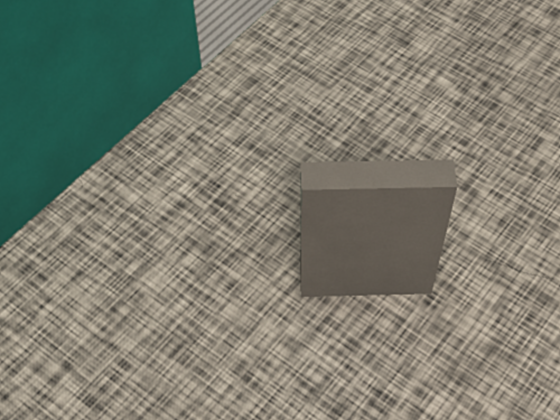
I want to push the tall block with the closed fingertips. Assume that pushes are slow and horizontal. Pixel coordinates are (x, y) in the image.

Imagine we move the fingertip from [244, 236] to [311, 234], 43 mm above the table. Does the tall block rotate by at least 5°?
No.
